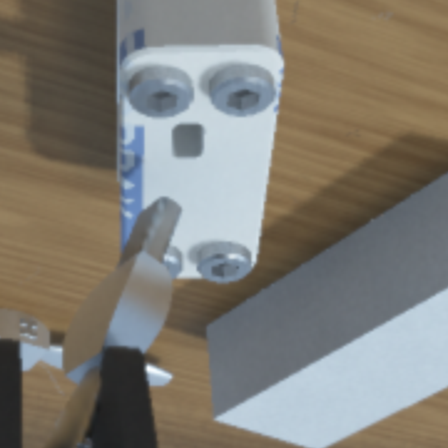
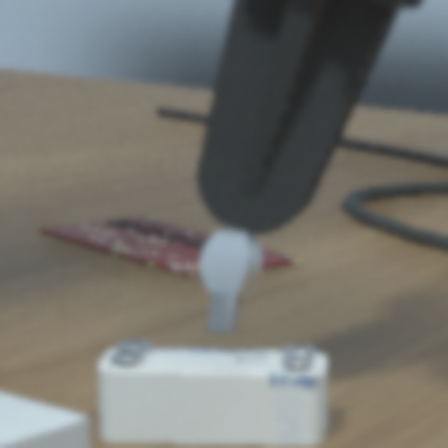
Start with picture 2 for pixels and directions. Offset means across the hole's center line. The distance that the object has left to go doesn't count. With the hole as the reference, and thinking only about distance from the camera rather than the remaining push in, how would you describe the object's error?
Further from the camera than the target
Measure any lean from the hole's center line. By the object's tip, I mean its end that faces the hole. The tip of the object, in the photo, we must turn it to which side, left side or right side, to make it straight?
right
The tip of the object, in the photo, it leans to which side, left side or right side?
left
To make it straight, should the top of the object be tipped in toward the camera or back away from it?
It should be tipped 20 degrees in toward the camera.
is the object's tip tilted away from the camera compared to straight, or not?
no
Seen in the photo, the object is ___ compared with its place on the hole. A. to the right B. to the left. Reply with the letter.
B
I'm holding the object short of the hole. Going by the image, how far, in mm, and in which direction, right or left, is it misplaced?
5.8 mm, left
